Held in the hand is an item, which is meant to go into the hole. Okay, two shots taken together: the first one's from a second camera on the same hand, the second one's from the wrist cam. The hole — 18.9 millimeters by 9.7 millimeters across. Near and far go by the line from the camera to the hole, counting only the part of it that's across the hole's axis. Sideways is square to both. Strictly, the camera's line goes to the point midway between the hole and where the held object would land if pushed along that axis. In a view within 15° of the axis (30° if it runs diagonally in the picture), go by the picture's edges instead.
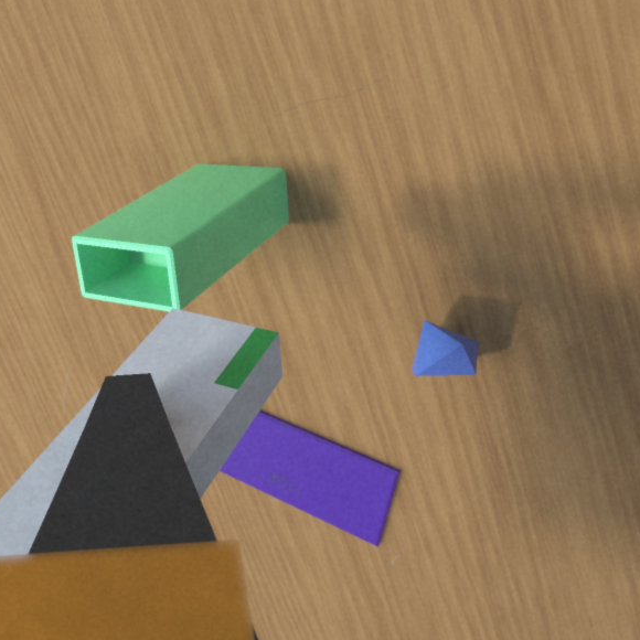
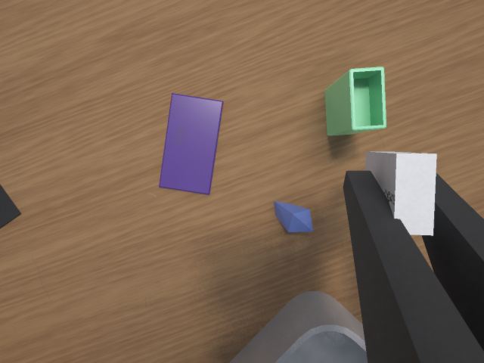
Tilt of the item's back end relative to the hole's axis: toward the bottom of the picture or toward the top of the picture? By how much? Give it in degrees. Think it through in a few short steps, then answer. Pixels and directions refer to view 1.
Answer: Tip at [226, 341]
10 mm back along its center line: [193, 384]
If it were straight, that would be at [191, 374]
The difference has a component of 8.8 px toward the bottom of the picture
At about 7.33 px/mm, that's 8.8 / 7.33 = 1.2 mm
Its back end leans asin(1.2 / 10) = 7° that way, so its tip points toward the top of the picture
Answer: 7° down

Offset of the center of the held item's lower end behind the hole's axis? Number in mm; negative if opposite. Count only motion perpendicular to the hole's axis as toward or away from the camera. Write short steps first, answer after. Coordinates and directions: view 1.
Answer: View 1: tip at [226, 341], hole at [123, 274]
View 2: tip at [377, 178], hole at [368, 98]
Let g be the gap along the axis, d the offset away from view 1's camera, and s the offset downward in view 1
s ≈ 18.5 mm
In view 1 it looks -6.8 mm out along the axis: 0.69 g + 0.72 d - 0.07 s = -6.8
In view 2 it looks 24.6 mm across the axis (down is positive): -0.95 d + 0.32 s = 24.6
Solving: g = 12.5 mm, d = -19.7 mm
Answer: -19.7

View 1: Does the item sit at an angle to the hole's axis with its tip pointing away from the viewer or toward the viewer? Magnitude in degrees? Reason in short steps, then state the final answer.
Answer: Tip at [226, 341]
10 mm back along its center line: [193, 384]
If it were straight, that would be at [191, 374]
The difference has a component of 4.9 px away from the viewer
At about 5.23 px/mm, that's 4.9 / 5.23 = 0.9 mm
Its back end leans asin(0.9 / 10) = 5° that way, so its tip points toward the viewer
Answer: 5° toward

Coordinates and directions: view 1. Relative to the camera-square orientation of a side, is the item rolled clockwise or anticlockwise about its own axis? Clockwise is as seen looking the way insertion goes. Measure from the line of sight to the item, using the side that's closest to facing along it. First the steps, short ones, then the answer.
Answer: Across its tip, its midline runs from [176, 329] to [280, 354]
Square to the camera, that would run from [180, 305] to [273, 378]
So it's rolled about 34° anticlockwise
Answer: anticlockwise

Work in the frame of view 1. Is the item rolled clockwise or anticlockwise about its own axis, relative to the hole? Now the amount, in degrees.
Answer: 4° clockwise

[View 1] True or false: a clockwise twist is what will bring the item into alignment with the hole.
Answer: False
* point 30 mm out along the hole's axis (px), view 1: [5, 355]
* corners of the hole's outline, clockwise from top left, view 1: [76, 243], [165, 254], [172, 307], [85, 292]
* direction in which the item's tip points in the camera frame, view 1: [0.51, -0.54, 0.67]
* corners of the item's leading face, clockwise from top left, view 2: [365, 151], [391, 151], [389, 204], [364, 204]
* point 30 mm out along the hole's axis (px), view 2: [401, 83]
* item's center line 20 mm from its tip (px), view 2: [389, 183]
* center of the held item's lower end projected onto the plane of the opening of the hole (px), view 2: [366, 176]
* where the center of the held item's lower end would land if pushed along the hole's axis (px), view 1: [264, 305]
